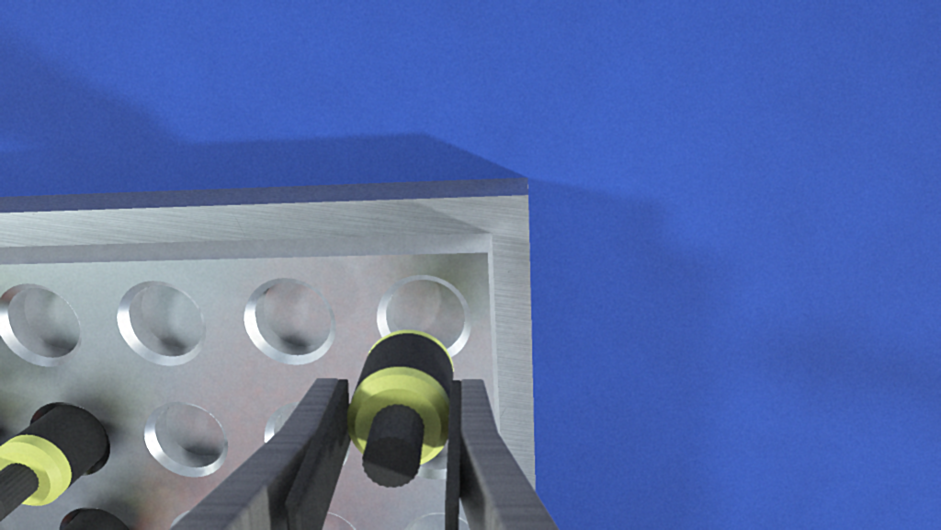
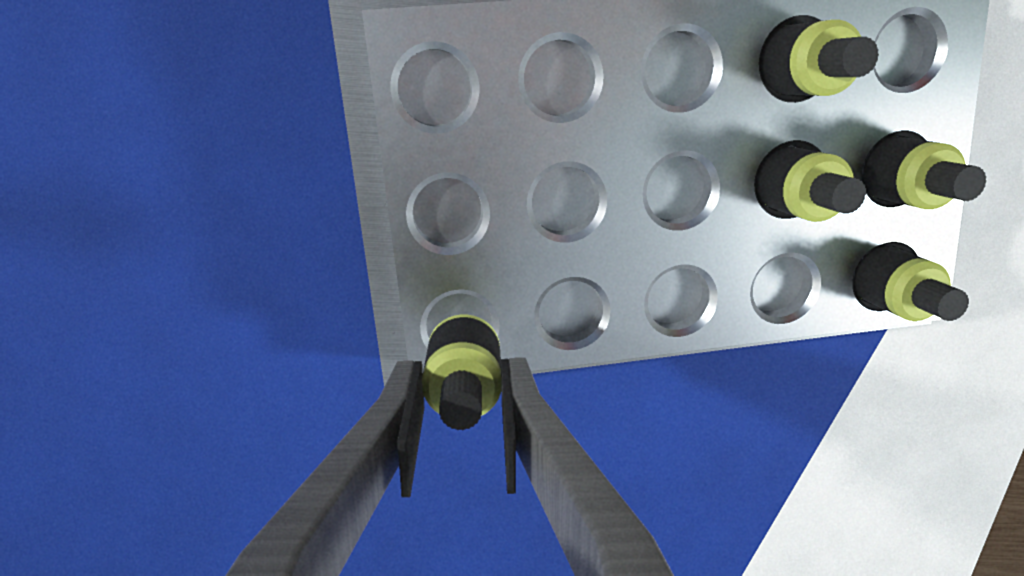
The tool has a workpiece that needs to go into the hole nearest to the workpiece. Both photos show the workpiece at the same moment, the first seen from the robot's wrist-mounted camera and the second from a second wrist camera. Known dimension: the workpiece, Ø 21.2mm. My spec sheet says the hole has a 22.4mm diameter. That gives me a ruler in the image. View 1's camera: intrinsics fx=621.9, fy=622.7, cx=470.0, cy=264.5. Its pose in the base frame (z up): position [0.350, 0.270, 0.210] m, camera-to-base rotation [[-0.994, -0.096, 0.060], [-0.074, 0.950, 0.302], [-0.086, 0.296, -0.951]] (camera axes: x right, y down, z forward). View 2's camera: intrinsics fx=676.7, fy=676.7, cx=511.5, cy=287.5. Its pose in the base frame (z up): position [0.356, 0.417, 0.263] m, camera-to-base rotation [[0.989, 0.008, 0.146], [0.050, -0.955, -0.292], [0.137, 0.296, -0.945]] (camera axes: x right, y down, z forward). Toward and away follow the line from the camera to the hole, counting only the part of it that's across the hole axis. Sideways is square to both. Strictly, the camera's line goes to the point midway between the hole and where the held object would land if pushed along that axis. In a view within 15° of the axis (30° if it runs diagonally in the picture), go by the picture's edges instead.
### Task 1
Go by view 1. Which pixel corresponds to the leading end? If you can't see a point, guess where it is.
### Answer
(409, 367)

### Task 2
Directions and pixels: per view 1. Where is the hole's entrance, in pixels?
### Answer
(424, 320)

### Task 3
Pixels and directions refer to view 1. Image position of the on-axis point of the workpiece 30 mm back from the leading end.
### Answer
(396, 433)

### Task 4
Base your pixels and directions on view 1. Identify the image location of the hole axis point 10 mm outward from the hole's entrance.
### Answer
(418, 334)

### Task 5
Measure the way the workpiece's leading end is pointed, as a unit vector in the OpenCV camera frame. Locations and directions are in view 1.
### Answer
[-0.01, -0.27, 0.96]

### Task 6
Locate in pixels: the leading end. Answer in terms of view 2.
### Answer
(464, 345)

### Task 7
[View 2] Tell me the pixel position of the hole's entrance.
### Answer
(460, 327)

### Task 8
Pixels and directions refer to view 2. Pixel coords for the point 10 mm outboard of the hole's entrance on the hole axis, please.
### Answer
(462, 338)

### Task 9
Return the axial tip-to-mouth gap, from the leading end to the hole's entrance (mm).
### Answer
22.8 mm

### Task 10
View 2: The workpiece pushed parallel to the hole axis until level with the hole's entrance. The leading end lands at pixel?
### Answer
(459, 319)

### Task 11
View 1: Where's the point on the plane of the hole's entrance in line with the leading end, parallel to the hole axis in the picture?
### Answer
(424, 330)

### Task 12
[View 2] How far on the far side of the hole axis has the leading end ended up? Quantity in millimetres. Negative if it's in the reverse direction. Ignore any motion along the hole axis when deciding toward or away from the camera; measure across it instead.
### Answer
-2.9
